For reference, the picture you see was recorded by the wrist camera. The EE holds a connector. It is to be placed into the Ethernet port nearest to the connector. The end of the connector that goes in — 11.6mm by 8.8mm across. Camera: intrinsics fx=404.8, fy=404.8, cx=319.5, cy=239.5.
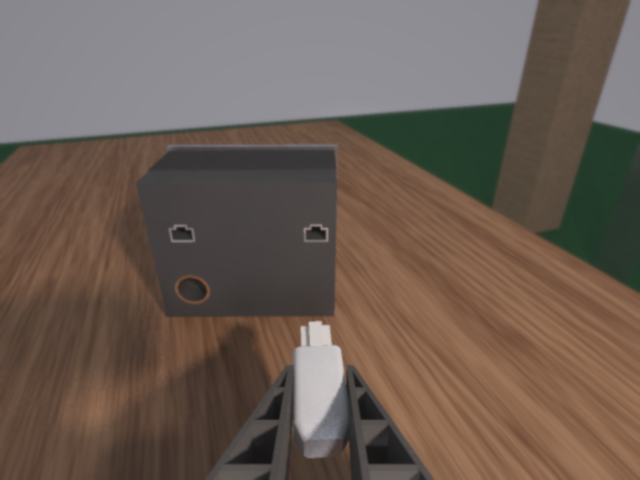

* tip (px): [315, 331]
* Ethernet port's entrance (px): [316, 234]
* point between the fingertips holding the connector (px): [319, 381]
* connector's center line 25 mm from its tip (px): [318, 377]
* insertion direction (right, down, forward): [0.00, -0.48, 0.88]
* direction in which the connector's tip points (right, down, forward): [-0.06, -0.46, 0.89]
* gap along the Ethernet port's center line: 78.6 mm
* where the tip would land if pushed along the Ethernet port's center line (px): [316, 240]
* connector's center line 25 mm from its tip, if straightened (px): [314, 378]
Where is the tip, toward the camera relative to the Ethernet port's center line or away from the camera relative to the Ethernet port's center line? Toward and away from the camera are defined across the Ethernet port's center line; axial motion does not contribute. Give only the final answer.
away
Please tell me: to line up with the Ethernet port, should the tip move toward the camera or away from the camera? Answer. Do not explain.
toward
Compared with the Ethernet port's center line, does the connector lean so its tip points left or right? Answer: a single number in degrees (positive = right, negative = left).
-3
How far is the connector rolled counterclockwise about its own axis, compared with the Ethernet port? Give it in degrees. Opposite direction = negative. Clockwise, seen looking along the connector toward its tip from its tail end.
0
